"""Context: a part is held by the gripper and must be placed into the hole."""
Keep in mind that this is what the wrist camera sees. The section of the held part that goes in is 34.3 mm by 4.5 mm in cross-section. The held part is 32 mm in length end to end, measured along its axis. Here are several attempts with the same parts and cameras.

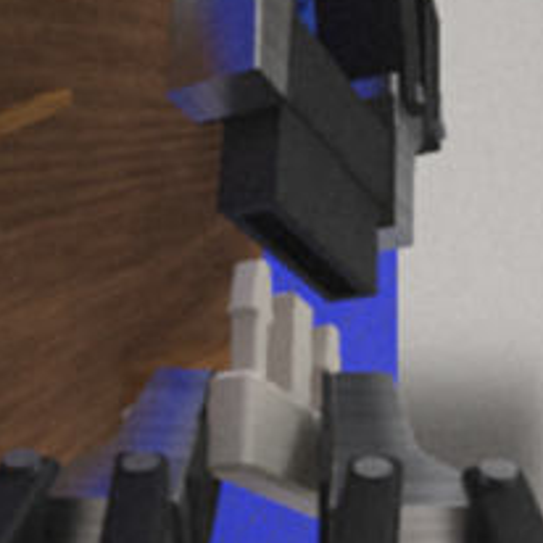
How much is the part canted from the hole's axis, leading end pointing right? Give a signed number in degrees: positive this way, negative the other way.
0
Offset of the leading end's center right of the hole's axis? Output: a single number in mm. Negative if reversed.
-2.0

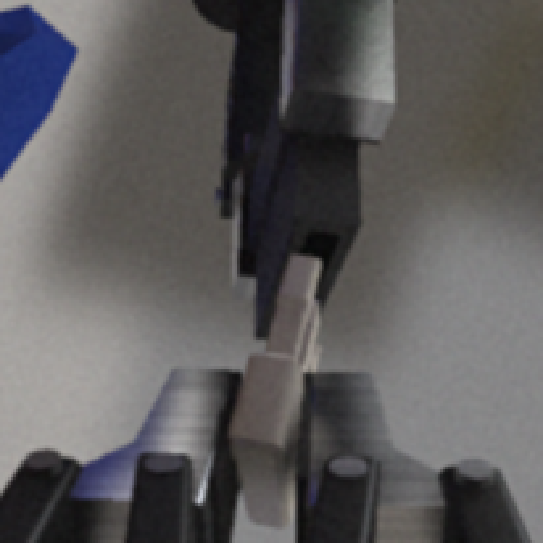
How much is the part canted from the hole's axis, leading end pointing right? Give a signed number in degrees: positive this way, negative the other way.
12
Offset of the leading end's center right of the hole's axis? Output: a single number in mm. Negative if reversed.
0.7

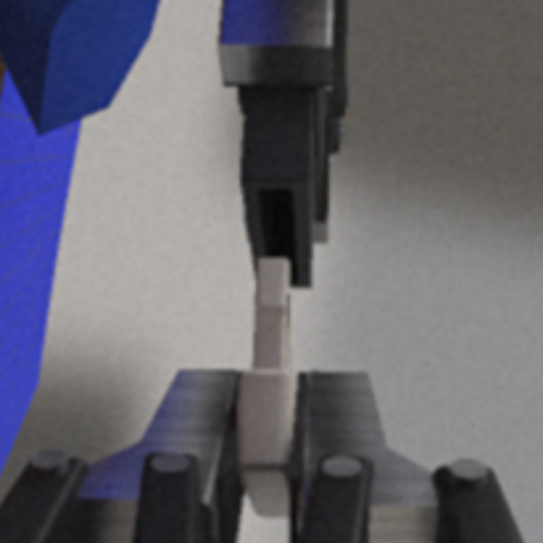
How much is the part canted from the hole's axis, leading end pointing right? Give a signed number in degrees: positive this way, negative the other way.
0
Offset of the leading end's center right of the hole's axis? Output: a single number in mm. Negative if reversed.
0.0

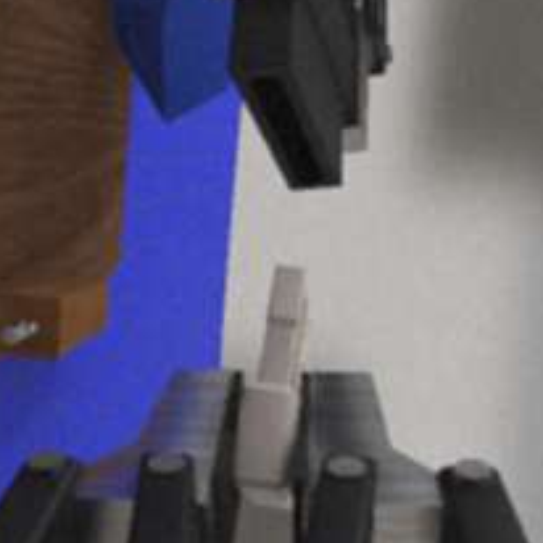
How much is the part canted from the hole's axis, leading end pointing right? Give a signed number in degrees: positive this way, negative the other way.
6
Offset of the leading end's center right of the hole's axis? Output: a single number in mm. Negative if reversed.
1.9

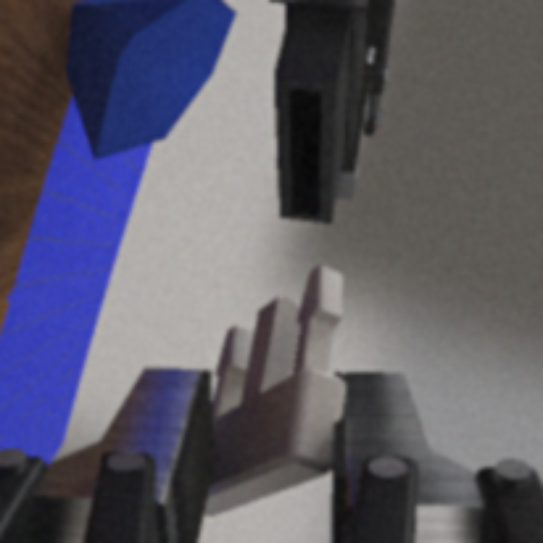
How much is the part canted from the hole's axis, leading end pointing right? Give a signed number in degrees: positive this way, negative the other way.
0
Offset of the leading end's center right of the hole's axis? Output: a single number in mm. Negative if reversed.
0.5
